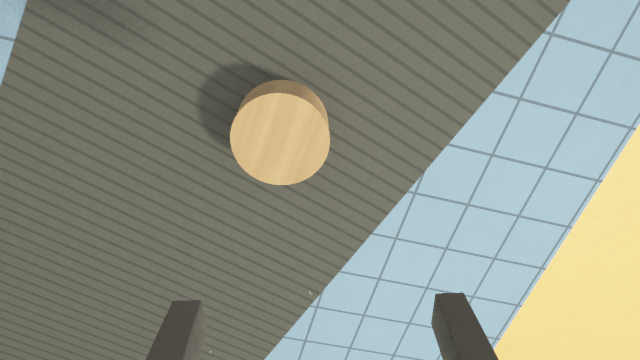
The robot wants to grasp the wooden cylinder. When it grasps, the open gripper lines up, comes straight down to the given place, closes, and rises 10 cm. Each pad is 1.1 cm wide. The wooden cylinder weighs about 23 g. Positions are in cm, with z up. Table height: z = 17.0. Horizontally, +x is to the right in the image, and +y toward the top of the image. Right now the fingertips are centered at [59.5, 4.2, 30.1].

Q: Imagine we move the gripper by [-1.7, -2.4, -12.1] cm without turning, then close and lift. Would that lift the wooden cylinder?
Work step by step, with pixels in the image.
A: Open fingertips: [227, 175] and [336, 172]
Their height above the table: 1.0 cm
Way in: clear.
The fingers overlap it by 1.2 cm from their tips.
They meet a corner or a slope.
That's too steep for friction to hold.
Answer: No.
